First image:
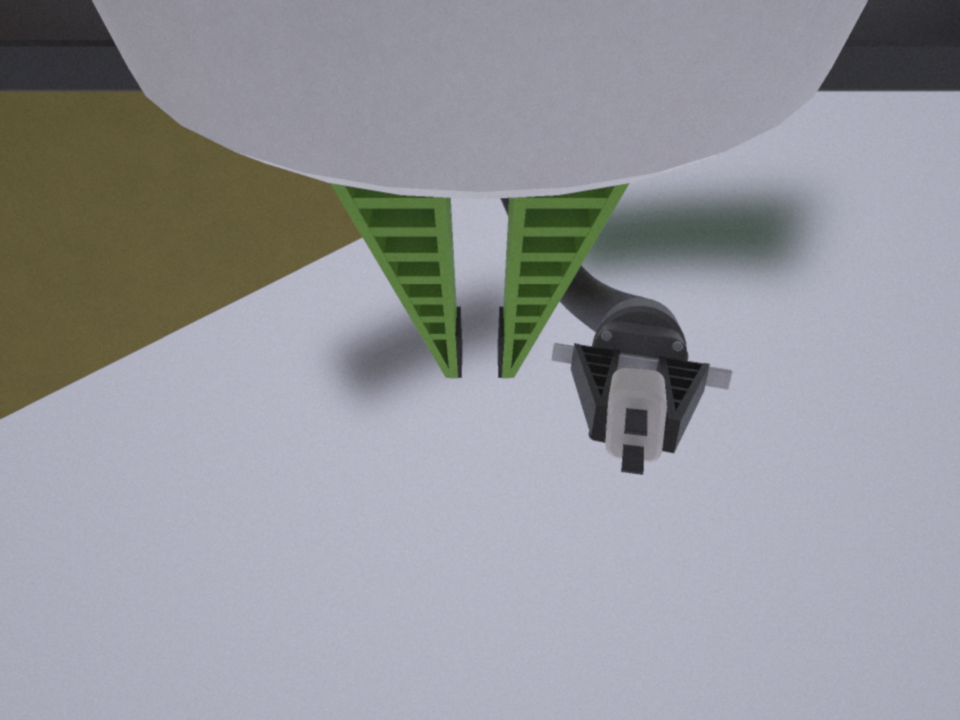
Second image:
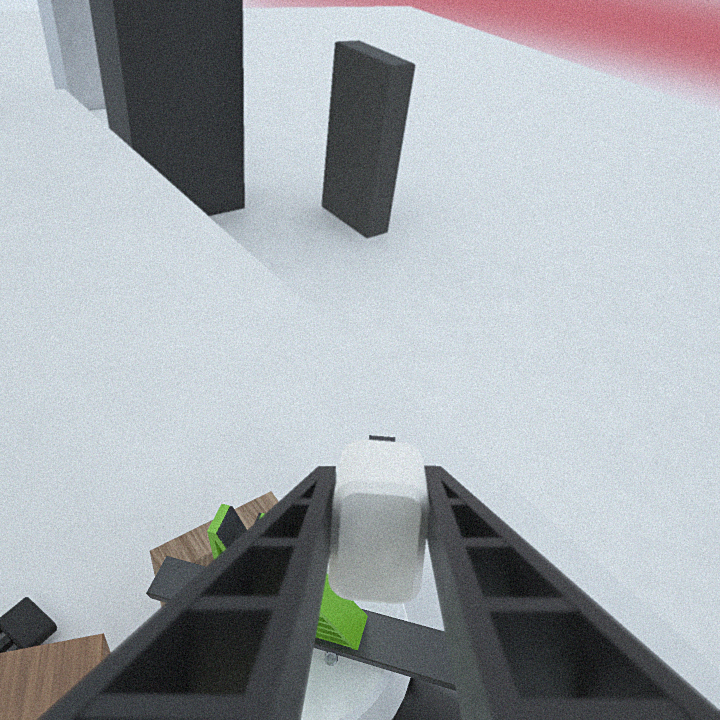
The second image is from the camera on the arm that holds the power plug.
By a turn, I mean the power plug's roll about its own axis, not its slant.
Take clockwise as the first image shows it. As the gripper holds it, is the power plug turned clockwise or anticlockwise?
Anticlockwise
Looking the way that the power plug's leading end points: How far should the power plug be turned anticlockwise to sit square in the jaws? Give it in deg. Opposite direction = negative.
5
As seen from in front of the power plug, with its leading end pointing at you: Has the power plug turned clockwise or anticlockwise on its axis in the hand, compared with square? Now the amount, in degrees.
Anticlockwise, 5°
